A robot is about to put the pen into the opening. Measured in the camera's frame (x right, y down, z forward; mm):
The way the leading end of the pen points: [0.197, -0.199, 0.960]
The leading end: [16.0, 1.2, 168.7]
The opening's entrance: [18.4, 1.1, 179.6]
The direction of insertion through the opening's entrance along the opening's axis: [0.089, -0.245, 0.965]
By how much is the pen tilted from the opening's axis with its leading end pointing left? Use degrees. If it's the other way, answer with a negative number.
-6.3
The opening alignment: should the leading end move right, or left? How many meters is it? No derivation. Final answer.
Right, 0.0014 m
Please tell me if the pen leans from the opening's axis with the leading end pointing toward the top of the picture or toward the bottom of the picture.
Down
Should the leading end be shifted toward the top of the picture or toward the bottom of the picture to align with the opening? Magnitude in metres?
Down, 0.0026 m
